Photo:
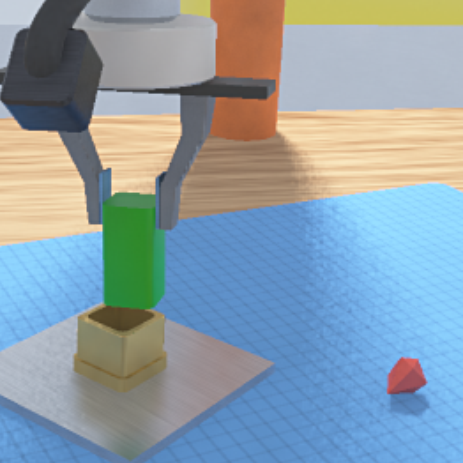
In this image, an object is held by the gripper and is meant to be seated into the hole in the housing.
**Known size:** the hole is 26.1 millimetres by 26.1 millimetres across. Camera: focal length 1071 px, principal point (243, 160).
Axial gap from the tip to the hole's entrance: 13.9 mm
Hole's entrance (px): (121, 315)
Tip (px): (134, 298)
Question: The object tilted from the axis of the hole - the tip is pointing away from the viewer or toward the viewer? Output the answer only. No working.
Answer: Toward
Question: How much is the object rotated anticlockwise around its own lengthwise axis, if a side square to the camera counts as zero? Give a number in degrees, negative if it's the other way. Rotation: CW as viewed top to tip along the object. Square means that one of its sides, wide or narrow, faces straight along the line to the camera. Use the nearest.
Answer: -17
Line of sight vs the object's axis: 69°
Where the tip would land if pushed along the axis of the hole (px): (133, 323)
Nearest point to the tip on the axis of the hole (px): (122, 290)
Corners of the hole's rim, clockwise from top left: (84, 316), (119, 299), (158, 315), (123, 333)
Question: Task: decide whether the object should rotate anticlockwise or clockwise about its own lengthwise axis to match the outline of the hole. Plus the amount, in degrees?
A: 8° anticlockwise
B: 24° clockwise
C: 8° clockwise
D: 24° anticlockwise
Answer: B
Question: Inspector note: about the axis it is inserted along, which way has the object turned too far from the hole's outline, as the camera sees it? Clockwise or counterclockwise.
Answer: counterclockwise
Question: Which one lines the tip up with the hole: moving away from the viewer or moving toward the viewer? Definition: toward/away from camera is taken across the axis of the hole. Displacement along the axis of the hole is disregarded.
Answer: Away
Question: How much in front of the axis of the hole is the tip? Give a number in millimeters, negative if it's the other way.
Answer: 8.1
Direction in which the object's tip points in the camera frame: [-0.02, 0.97, 0.23]
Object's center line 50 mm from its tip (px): (134, 200)
